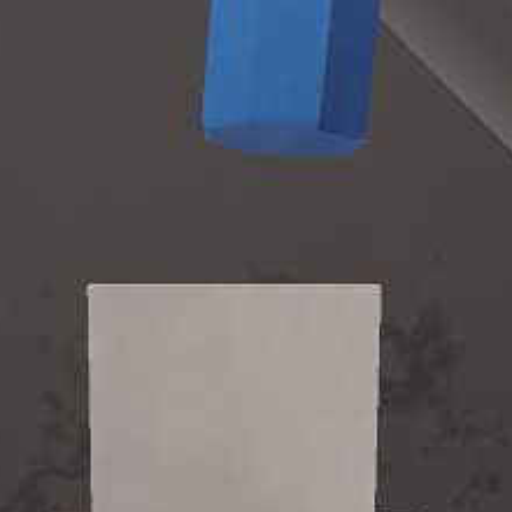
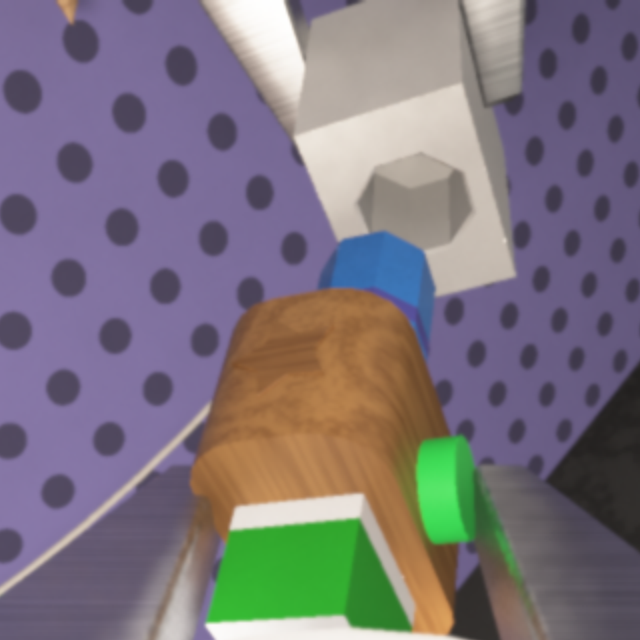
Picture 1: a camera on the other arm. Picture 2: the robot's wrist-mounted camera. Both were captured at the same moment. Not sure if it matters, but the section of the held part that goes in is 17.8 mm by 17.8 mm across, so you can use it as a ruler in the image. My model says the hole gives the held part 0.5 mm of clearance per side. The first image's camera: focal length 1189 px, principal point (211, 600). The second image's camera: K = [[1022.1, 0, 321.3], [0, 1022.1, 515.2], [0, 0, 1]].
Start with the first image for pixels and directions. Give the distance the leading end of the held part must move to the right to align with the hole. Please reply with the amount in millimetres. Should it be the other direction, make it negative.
-6.1
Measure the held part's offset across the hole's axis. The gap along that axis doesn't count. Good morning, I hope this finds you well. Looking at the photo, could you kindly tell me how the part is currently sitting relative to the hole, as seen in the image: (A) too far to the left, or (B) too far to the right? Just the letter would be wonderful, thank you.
B
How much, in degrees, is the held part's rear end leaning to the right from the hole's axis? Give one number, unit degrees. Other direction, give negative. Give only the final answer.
5
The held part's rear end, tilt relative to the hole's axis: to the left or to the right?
right
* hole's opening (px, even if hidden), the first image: (226, 296)
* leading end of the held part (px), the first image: (282, 142)
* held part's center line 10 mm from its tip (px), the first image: (291, 46)
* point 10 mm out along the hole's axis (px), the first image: (227, 205)
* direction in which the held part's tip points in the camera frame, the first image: [-0.09, 0.98, 0.19]
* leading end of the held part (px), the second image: (379, 275)
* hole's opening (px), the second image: (414, 208)
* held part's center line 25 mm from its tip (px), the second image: (360, 381)
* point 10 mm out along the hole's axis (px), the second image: (414, 242)
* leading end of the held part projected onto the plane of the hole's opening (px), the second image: (381, 218)
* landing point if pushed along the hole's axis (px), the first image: (280, 297)
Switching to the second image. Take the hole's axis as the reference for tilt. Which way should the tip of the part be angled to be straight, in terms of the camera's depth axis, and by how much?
Away from the camera, 2°
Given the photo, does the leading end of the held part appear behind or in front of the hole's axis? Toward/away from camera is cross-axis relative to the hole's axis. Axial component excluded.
behind
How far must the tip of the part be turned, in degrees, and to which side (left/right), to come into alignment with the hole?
5 degrees, left
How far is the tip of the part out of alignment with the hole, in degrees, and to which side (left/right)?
5 degrees, right
